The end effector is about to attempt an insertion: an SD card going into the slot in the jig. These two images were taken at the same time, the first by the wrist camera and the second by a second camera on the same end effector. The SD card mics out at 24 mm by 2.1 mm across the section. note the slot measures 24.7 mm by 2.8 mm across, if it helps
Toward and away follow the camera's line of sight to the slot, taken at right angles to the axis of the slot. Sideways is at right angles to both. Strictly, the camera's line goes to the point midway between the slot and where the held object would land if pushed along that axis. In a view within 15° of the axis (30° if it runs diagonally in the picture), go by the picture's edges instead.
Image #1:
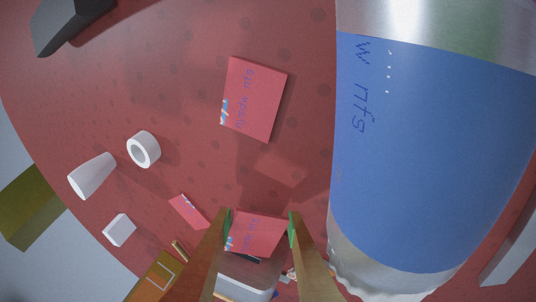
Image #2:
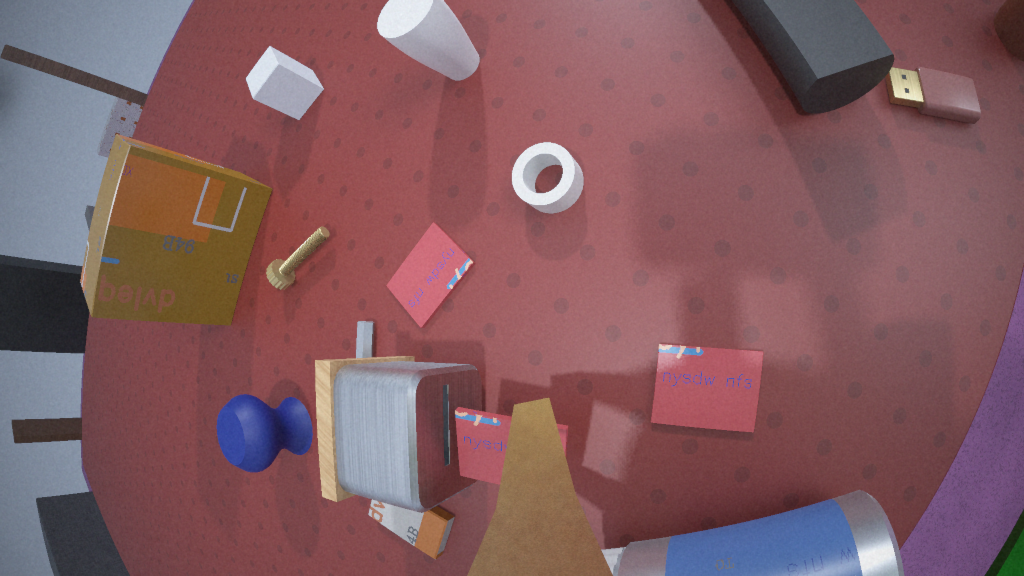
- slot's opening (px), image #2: (446, 425)
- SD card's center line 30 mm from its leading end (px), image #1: (262, 217)
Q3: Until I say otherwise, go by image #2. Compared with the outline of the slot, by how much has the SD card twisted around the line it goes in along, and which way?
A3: Anticlockwise, 20.2°.
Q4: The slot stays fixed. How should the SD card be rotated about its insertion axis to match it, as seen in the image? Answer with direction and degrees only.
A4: clockwise 20.2 degrees
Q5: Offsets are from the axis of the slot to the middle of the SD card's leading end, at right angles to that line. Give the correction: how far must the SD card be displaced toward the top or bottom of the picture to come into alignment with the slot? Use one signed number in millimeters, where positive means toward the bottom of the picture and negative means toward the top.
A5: -5 mm
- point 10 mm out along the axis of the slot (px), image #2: (475, 429)
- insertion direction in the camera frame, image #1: [-0.13, 0.79, 0.59]
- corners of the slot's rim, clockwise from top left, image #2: (443, 385), (448, 384), (449, 463), (444, 466)
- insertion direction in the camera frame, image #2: [-0.91, 0.05, 0.41]
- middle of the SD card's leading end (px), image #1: (246, 252)
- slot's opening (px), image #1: (238, 253)
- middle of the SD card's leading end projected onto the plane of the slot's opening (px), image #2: (446, 440)
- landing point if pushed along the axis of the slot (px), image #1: (246, 256)
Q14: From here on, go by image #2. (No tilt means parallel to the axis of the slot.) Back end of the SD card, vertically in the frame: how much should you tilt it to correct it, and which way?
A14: 4.7°, up
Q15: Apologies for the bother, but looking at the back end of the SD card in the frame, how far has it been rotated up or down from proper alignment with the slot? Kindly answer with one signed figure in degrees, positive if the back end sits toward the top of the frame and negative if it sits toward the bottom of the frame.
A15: -4.7°
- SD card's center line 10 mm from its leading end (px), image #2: (490, 449)
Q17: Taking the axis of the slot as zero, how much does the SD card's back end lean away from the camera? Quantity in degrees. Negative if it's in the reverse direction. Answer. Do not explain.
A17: 8.5
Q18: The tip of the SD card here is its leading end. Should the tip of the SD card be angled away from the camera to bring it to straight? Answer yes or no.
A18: yes
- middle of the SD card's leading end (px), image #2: (458, 442)
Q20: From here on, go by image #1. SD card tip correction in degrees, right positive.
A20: 8.6
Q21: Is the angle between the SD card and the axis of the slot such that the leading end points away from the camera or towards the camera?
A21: towards
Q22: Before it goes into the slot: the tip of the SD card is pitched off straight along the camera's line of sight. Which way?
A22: Toward the lens
